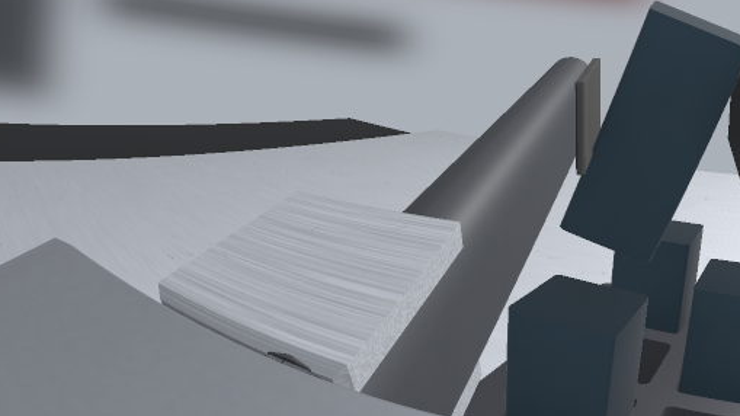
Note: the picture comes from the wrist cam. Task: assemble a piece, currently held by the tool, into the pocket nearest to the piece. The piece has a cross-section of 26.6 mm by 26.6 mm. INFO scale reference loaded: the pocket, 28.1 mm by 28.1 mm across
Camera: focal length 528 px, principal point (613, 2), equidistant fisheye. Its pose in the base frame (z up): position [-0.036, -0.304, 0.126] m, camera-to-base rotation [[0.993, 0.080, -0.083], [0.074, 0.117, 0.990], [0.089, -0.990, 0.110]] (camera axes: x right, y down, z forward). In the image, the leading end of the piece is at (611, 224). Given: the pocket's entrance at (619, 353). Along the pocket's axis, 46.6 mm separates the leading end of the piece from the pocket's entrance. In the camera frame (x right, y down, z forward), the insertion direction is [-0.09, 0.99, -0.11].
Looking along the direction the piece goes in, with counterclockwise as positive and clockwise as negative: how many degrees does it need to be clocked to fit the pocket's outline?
-15.4°

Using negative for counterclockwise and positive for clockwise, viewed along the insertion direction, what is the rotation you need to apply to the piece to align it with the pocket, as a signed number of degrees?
+15.4°

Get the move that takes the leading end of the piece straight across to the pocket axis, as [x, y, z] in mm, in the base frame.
[6.5, 3.3, 0.0]

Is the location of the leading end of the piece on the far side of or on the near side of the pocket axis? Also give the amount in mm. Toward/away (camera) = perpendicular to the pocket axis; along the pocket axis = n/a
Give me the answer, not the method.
3.1 mm to the near side

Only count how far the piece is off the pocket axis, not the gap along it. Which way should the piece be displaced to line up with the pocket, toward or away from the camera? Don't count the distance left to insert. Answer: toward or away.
away

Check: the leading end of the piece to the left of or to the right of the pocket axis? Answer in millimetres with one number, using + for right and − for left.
-6.6

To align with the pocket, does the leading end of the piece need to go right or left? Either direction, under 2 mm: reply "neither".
Right

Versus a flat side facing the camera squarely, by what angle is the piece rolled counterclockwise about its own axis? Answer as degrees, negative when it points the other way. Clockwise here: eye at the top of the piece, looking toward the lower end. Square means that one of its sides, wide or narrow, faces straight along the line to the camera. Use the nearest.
3.7

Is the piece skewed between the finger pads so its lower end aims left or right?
Left

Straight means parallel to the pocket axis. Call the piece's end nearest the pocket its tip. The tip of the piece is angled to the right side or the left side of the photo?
It is angled to the left side.

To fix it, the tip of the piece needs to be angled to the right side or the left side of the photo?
It needs to be angled to the right side.

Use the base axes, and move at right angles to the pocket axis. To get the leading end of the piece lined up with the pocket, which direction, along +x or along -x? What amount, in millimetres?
6.5 mm +x

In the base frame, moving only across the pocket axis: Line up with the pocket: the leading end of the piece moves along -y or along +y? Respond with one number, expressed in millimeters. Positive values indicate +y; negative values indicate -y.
3.3

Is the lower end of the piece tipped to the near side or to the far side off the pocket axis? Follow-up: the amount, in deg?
12.8° to the far side

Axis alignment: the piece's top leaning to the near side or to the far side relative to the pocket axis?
Near side
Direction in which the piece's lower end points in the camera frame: [-0.36, 0.92, 0.12]
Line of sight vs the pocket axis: 58.5°
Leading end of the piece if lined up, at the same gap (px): (633, 223)
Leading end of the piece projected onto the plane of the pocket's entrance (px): (597, 356)
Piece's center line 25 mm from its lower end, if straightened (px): (618, 142)
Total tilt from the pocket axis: 21.1°
